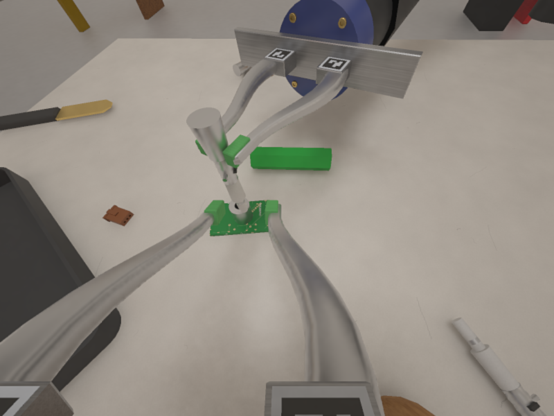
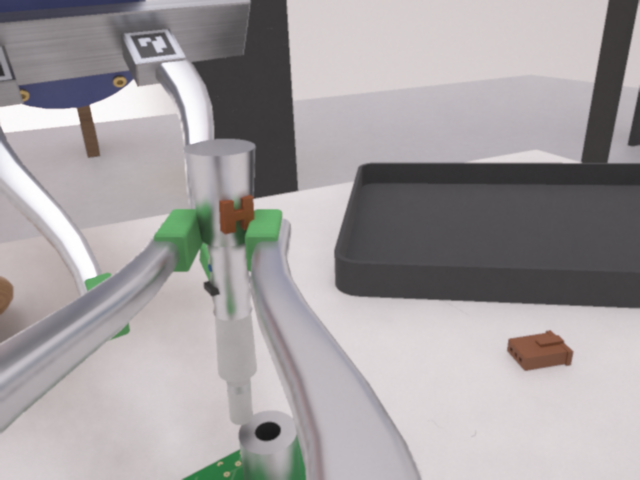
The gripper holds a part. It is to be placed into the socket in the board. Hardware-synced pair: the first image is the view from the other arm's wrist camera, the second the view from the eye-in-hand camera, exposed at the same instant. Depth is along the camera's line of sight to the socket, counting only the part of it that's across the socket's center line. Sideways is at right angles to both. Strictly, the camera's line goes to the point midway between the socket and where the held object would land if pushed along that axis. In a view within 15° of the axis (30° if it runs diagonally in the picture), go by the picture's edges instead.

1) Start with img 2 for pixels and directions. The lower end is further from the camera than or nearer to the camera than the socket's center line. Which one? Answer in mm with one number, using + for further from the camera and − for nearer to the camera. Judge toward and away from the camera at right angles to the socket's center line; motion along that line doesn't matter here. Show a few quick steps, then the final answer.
Img 2: lower end at (241, 417), socket at (267, 431)
Img 1: lower end at (243, 209), socket at (239, 205)
Let g be the gap along the axis, d the offset away from img 2's camera, and s the offset to the right in img 2
s ≈ -6.3 mm
In img 2 it looks 4.4 mm out along the axis: 0.72 g + 0.69 d + 0.02 s = 4.4
In img 1 it looks -3.9 mm out along the axis: 0.58 g - 0.58 d + 0.56 s = -3.9
Solving: g = 2.9 mm, d = 3.5 mm
Answer: 3.5

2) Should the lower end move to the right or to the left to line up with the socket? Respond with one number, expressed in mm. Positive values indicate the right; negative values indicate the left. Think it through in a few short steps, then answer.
Lower end at (241, 417), socket at (267, 431)
Gap along the axis ≈ 2.9 mm
Pushed straight in, it lands at (242, 425)
Its miss has a component of 24.5 px to the left
Scale that way ≈ 3.91 px/mm
Offset = 24.5 / 3.91 = 6.3 mm
Answer: 6.3

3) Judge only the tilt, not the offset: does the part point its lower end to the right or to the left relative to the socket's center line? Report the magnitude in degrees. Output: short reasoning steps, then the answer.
Lower end at (241, 417)
50 mm back along its center line: (227, 241)
If it were straight, that would be at (218, 241)
The difference has a component of 9.2 px to the right
At about 4.63 px/mm, that's 9.2 / 4.63 = 2.0 mm
Its tail end leans asin(2.0 / 50) = 2° that way, so its lower end points to the left
Answer: Left, 2 degrees
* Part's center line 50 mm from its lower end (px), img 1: (220, 155)
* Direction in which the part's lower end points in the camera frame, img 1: [0.08, 0.53, 0.85]
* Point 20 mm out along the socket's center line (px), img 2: (261, 368)
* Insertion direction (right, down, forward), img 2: [0.04, 0.91, 0.41]
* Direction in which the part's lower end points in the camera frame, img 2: [0.00, 0.91, 0.41]
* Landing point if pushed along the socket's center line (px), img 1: (244, 211)
